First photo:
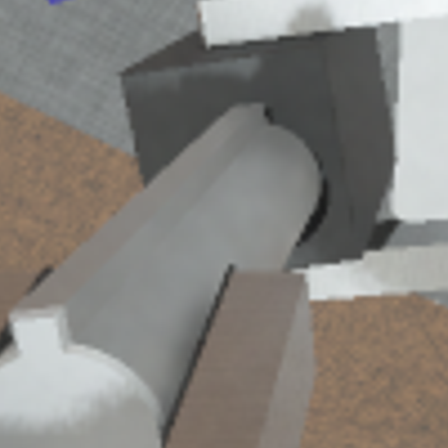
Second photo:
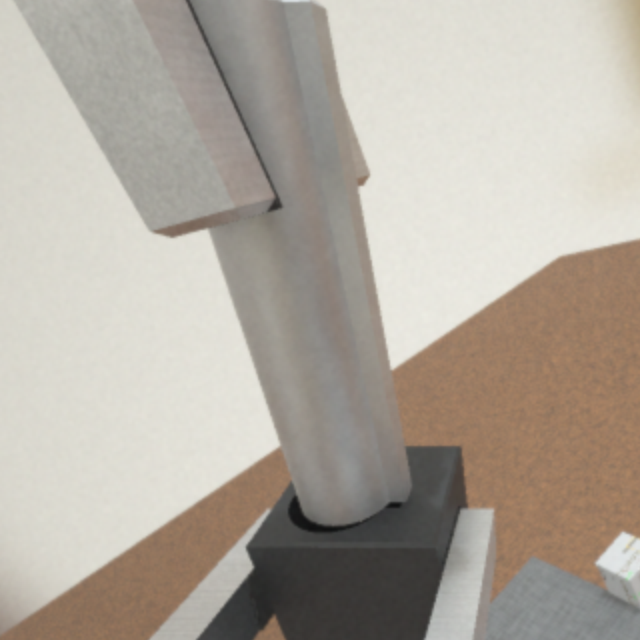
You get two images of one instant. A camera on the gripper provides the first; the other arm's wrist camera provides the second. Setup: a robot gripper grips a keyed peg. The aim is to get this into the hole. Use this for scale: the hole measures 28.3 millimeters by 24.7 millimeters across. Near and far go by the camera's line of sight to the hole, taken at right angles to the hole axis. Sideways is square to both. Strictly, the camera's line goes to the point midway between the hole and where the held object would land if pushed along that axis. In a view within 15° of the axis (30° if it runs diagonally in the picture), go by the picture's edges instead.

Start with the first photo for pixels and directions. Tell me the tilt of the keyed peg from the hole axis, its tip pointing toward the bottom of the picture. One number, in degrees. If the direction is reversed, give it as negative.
0
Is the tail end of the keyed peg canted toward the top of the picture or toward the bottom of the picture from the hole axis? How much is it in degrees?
0°
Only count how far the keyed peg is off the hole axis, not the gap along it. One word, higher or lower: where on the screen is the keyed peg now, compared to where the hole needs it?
higher
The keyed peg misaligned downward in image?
No
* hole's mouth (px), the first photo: (265, 191)
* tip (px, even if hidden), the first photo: (261, 180)
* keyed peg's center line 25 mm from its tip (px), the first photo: (230, 222)
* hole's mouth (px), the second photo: (341, 497)
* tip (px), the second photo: (350, 495)
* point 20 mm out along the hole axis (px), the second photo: (322, 431)
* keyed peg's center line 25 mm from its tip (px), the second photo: (328, 410)
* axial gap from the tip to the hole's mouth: 0.6 mm
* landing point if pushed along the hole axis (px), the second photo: (351, 497)
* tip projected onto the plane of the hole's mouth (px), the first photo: (262, 179)
